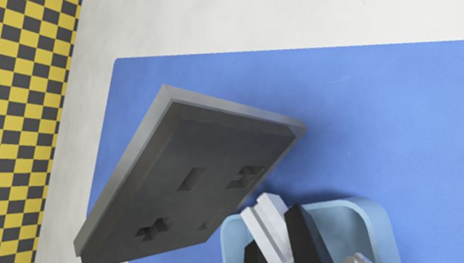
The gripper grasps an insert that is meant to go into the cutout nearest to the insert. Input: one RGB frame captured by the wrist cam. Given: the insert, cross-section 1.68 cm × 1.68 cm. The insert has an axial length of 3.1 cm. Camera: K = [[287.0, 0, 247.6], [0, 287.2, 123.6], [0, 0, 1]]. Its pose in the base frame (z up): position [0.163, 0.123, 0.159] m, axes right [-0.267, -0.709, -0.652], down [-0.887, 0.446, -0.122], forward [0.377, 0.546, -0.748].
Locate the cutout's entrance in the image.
(245, 178)

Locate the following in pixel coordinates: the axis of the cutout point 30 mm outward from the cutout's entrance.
(276, 224)

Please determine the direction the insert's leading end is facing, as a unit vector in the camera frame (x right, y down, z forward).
[-0.50, -0.68, 0.53]

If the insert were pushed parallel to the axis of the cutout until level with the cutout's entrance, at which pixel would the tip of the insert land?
(243, 178)

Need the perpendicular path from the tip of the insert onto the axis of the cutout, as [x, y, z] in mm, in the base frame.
[0.0, 0.0, -1.9]

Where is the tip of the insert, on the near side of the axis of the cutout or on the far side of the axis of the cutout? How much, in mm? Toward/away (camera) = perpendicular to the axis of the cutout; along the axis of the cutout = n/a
Near side, 2 mm

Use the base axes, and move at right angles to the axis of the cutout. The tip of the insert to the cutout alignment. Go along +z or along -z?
-z

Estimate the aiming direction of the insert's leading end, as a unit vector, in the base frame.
[0.94, 0.34, 0.01]

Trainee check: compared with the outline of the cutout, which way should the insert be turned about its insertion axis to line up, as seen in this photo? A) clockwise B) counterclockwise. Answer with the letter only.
B

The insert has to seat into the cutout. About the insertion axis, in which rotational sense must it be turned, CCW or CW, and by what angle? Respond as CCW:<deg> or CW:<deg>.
CCW:14

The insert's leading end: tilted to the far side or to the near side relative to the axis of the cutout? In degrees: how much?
Near side, 2 degrees

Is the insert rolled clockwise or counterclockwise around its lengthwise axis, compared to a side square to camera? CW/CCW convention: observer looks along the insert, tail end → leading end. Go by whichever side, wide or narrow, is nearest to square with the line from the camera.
Counterclockwise
